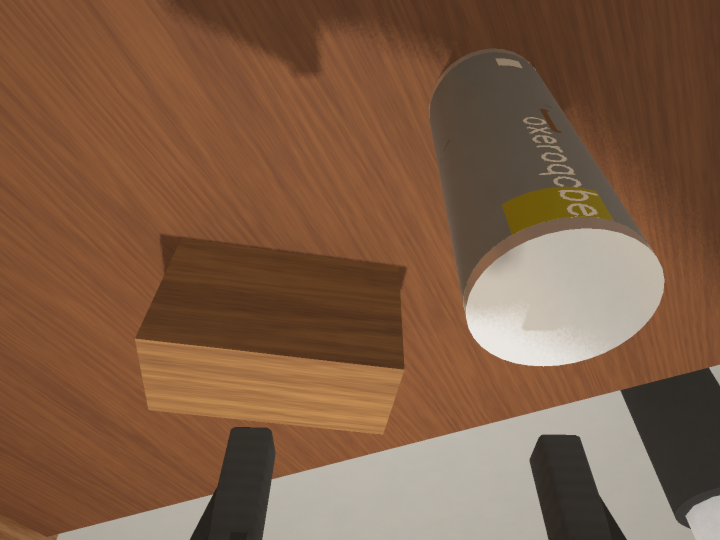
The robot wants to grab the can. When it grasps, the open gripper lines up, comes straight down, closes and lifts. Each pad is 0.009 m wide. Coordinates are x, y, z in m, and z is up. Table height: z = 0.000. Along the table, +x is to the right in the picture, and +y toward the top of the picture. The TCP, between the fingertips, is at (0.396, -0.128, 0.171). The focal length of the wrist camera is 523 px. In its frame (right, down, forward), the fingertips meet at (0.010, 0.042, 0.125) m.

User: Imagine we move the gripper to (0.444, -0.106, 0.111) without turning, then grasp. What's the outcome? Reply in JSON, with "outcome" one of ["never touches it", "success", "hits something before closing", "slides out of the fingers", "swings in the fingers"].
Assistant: {"outcome": "success"}
